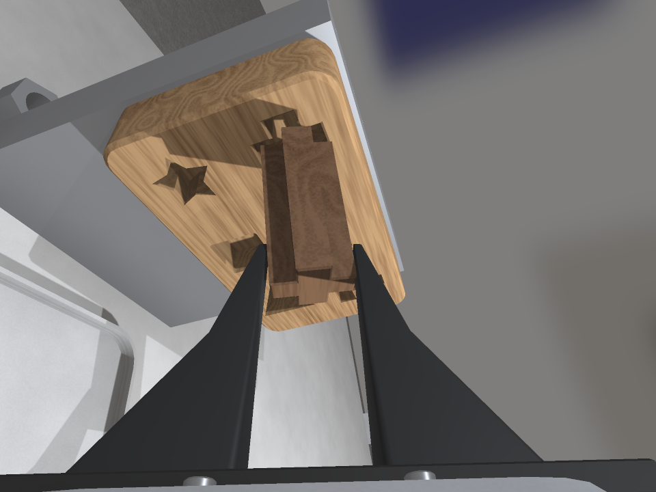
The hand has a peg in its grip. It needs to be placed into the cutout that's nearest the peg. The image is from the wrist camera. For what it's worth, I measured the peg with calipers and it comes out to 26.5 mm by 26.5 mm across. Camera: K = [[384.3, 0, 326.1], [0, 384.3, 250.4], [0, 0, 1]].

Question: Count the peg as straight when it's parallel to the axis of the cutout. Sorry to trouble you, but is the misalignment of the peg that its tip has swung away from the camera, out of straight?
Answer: No

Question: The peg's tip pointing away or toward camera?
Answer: toward

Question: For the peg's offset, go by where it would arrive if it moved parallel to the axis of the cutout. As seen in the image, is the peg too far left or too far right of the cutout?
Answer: Too far right

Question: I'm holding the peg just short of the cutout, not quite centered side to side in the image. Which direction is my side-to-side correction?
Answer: Leftward.

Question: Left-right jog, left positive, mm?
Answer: 1.7 mm

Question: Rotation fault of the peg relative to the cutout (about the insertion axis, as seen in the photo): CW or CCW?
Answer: CW

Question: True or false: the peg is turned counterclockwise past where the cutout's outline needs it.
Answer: False

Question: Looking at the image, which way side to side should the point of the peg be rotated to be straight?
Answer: Right

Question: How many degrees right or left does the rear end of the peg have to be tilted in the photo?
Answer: 3.8° left.

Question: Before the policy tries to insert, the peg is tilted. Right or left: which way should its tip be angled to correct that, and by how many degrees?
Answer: Right, 3.8 degrees
